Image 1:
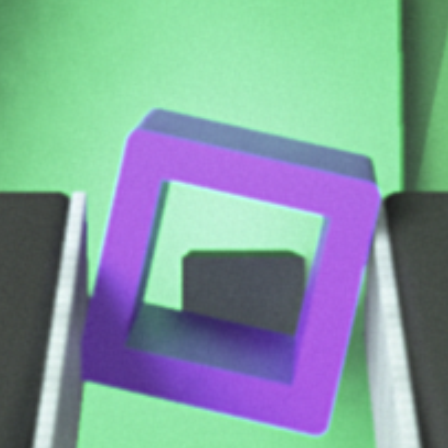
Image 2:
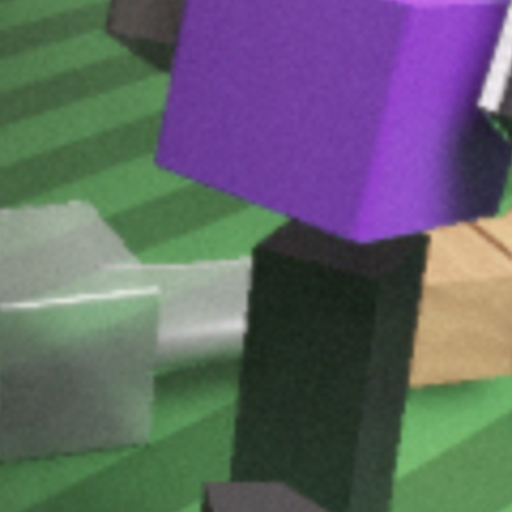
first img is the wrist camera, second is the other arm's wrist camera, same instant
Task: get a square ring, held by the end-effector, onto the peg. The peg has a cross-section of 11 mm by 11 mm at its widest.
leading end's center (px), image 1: (236, 243)
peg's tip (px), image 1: (243, 320)
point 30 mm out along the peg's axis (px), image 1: (247, 342)
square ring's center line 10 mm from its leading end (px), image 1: (231, 265)
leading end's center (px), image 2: (325, 191)
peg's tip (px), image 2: (343, 240)
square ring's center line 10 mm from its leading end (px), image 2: (355, 64)
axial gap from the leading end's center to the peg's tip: 6.7 mm
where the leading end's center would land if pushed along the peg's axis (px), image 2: (316, 270)
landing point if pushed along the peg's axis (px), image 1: (236, 242)
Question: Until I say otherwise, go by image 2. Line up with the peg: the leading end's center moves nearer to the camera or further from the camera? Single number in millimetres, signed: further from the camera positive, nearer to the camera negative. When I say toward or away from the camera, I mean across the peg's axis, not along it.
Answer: 6.6
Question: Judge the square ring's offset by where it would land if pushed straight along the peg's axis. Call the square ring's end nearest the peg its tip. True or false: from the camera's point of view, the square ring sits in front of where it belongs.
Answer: True
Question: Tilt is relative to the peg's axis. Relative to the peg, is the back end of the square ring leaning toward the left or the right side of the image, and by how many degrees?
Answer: Toward the right side, 6 degrees
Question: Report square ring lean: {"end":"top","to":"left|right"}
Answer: {"end":"top","to":"right"}
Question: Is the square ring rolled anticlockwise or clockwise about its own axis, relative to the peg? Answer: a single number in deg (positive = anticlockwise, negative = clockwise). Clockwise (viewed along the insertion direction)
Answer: -13
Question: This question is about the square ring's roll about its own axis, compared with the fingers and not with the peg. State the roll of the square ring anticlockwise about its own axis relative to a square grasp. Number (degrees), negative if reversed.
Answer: -13
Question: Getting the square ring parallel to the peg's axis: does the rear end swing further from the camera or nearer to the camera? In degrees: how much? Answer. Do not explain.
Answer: 8 degrees nearer
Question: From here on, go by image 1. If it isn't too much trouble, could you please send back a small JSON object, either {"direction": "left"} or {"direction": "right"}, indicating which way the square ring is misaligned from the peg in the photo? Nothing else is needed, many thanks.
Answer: {"direction": "left"}
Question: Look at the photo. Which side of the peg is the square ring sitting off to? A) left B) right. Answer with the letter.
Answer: A
